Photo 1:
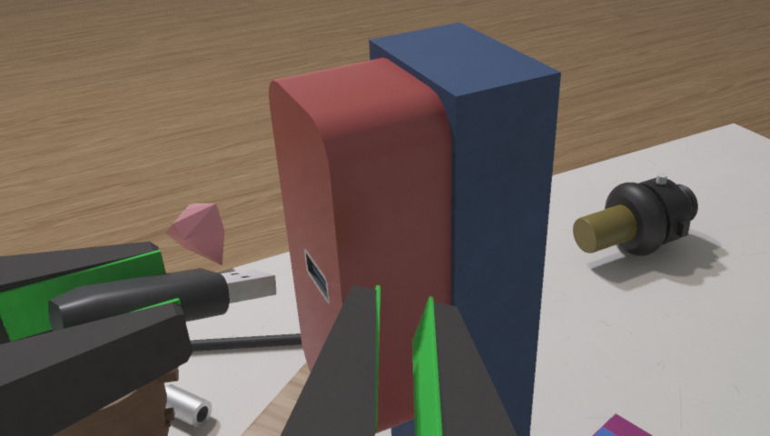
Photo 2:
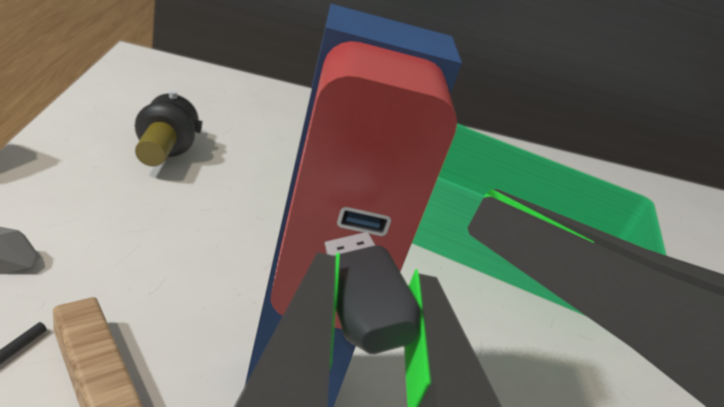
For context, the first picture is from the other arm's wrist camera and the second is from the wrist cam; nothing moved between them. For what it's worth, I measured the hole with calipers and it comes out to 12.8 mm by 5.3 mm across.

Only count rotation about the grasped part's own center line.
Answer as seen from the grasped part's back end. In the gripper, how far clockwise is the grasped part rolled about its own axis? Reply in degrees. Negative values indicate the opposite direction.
-24

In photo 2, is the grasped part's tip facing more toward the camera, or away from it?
Away

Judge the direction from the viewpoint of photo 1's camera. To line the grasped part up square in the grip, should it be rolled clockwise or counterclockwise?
Clockwise

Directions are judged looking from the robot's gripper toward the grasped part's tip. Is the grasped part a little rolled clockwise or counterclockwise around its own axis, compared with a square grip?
Counterclockwise
